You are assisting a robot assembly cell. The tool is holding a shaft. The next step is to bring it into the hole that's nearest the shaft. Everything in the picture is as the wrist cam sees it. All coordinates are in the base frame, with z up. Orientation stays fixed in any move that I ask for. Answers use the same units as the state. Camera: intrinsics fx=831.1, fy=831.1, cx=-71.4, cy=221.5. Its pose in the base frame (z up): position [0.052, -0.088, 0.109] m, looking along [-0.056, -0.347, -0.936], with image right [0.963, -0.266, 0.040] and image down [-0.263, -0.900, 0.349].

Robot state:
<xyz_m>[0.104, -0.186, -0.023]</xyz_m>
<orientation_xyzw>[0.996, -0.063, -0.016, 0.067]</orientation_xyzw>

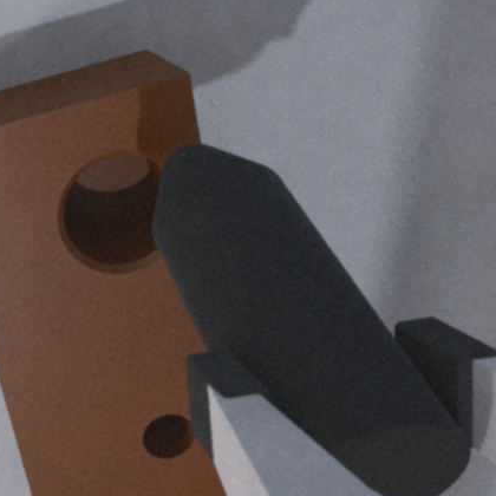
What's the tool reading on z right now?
-0.023
